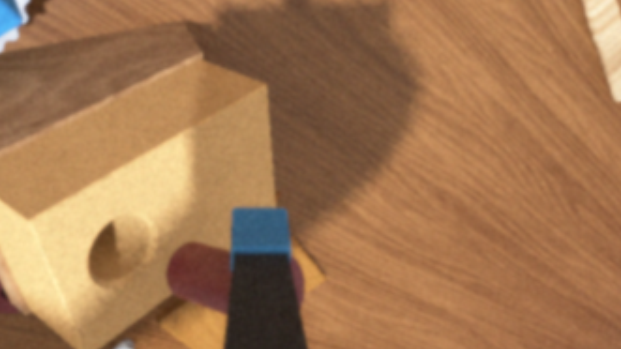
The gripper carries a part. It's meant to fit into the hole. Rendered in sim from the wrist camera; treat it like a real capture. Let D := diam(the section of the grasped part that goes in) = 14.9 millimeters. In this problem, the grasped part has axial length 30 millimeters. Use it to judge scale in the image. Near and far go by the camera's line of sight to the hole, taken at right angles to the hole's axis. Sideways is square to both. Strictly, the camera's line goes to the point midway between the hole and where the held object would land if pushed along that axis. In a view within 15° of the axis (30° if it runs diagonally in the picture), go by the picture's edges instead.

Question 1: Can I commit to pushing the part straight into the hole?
Not yet. Swing the part's rear end 10° toward the bottom of the picture and 14° away from the viewer, pivoting on its tip. Move the part 5.0 mm toward the bottom of the picture and 10.8 mm toward the viewer. Then push it straight in.
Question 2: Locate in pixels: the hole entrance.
(124, 250)
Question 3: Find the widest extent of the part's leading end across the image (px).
59 px
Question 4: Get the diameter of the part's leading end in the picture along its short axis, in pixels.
45 px
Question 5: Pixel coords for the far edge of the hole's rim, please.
(144, 263)
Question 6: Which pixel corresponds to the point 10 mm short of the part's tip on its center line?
(216, 278)
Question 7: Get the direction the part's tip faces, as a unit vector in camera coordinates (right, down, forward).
[-0.73, -0.15, 0.67]
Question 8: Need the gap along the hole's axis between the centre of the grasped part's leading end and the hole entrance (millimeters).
12.2 mm
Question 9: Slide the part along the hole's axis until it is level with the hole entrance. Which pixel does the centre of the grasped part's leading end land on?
(159, 250)
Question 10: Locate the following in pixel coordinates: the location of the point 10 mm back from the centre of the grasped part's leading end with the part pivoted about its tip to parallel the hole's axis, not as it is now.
(217, 288)
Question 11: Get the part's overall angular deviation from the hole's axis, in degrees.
17°
